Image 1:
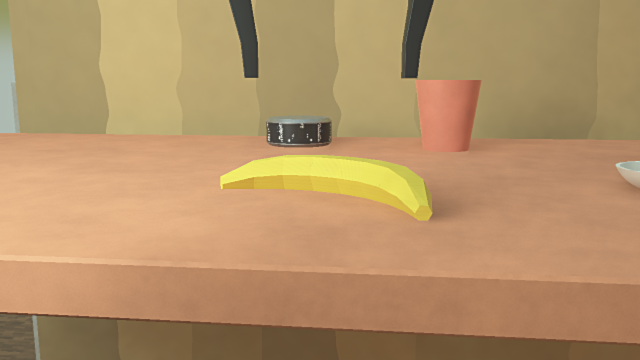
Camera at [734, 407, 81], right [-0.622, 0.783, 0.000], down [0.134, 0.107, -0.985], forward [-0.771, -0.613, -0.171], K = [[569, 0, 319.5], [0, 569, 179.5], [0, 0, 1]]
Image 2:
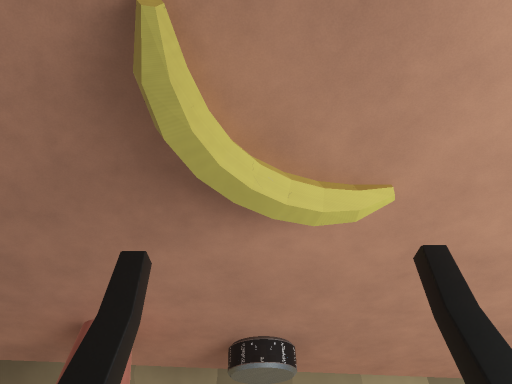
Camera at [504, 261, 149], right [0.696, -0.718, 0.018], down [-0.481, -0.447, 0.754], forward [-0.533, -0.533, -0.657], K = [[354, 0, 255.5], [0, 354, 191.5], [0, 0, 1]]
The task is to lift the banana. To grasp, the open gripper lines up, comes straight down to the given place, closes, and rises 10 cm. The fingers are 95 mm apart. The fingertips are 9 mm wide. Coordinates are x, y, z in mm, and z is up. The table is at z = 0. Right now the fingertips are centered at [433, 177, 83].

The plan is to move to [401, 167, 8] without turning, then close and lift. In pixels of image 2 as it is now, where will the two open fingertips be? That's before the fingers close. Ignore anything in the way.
[158, 168] and [328, 165]

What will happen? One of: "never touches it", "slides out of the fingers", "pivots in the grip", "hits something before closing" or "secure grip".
secure grip
